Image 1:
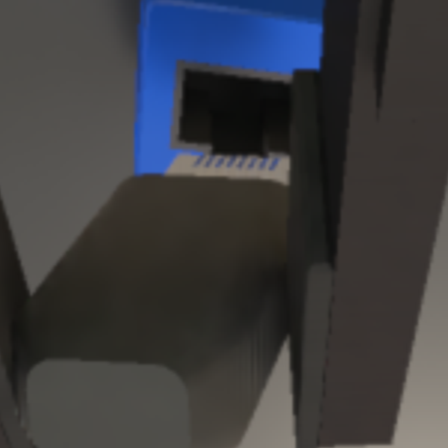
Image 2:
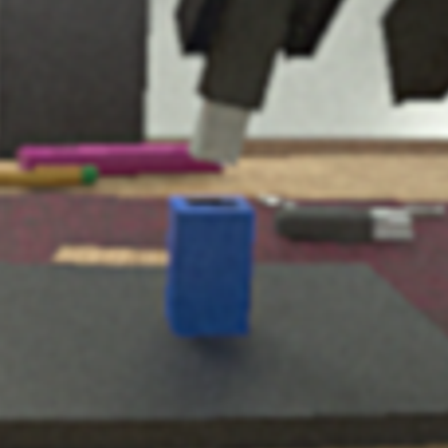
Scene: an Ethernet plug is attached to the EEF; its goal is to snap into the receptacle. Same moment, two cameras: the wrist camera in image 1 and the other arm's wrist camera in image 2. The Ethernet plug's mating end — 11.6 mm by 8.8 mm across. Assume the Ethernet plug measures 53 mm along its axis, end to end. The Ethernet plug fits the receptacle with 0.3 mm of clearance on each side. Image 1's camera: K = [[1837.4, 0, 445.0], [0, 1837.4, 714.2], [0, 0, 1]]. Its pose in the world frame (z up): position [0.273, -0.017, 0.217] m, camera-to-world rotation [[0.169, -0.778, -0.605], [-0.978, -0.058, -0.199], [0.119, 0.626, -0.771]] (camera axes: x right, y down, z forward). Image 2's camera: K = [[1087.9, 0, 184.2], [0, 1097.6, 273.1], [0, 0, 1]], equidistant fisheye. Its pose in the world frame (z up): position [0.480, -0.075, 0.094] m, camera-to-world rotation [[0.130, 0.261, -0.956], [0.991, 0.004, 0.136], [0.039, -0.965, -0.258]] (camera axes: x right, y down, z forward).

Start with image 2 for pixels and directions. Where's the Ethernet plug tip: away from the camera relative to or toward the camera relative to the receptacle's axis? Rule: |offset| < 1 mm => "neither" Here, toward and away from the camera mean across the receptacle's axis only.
Away

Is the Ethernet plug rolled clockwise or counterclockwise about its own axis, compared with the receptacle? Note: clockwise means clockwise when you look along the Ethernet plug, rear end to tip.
Counterclockwise

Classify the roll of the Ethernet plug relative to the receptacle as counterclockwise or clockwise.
Counterclockwise

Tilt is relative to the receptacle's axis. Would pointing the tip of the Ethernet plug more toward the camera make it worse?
No

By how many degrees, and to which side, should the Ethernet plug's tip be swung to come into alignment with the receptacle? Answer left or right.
13 degrees, right
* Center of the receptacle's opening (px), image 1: (243, 113)
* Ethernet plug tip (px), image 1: (242, 191)
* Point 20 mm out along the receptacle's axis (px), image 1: (251, 197)
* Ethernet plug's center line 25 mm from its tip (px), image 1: (188, 281)
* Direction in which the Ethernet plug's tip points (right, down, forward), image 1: [0.08, -0.54, 0.84]
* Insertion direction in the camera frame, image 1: [-0.12, -0.63, 0.77]
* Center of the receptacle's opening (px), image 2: (211, 202)
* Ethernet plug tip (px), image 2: (212, 158)
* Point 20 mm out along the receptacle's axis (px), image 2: (215, 125)
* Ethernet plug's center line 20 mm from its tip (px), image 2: (233, 84)
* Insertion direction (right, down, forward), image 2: [-0.04, 0.97, 0.26]
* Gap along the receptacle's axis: 10.9 mm
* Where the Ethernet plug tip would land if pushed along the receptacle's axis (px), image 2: (210, 200)
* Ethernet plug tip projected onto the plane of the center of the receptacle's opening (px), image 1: (238, 146)
